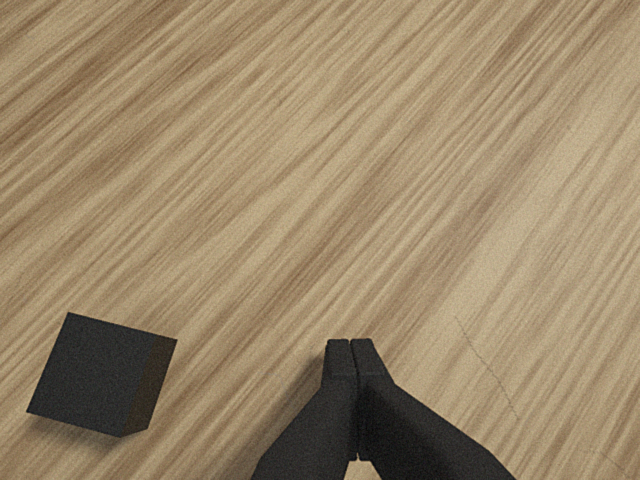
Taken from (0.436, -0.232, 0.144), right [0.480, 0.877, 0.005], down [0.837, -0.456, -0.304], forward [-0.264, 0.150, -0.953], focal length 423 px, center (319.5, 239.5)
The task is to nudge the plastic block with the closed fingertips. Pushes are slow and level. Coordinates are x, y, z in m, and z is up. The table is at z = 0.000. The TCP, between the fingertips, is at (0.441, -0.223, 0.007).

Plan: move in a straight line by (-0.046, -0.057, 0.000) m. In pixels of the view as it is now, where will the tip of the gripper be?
(122, 331)

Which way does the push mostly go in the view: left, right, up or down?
left

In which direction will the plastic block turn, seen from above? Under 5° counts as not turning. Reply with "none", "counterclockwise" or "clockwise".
counterclockwise

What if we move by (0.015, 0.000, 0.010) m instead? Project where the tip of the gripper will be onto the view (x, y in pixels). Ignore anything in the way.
(379, 424)
